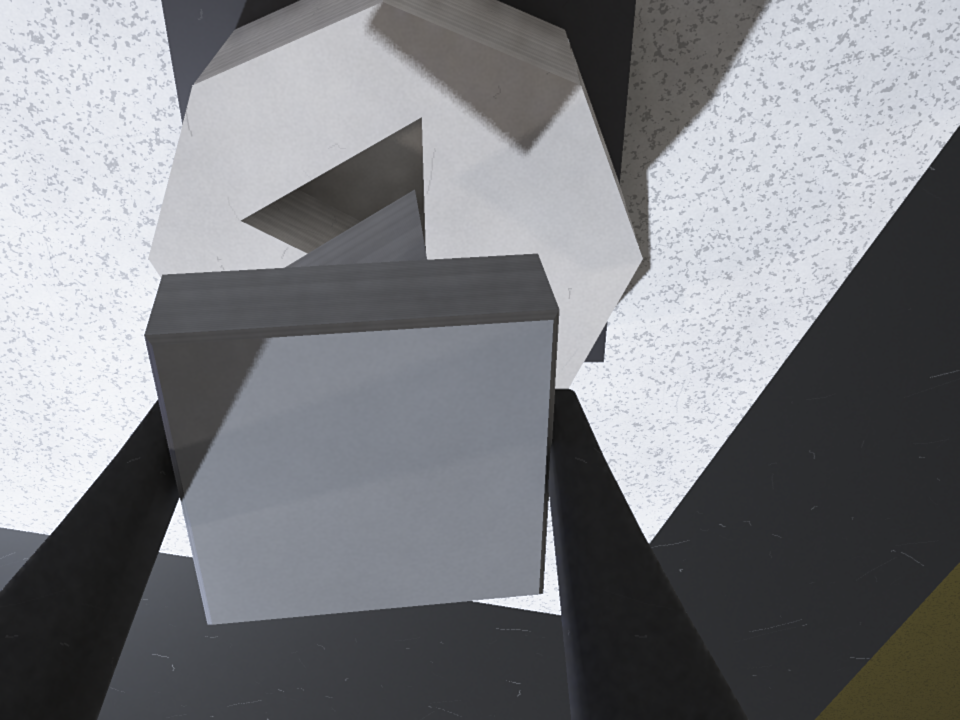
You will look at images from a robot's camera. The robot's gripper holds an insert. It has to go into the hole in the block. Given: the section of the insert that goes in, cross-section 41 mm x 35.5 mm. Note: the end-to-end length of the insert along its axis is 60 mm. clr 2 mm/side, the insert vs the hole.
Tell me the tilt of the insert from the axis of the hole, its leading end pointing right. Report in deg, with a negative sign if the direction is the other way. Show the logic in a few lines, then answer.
Leading end at [358, 288]
50 mm back along its center line: [366, 443]
If it were straight, that would be at [327, 444]
The difference has a component of 37.6 px right
At about 6.42 px/mm, that's 37.6 / 6.42 = 5.9 mm
Its tail end leans asin(5.9 / 50) = 7° that way, so its leading end points left
Answer: -7

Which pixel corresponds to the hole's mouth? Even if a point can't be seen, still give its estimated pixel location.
[363, 220]

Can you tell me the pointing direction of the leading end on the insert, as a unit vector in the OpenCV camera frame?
[-0.12, -0.55, 0.83]

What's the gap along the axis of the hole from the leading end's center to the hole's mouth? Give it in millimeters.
30.2 mm

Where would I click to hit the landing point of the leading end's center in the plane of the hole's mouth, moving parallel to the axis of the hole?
[372, 222]
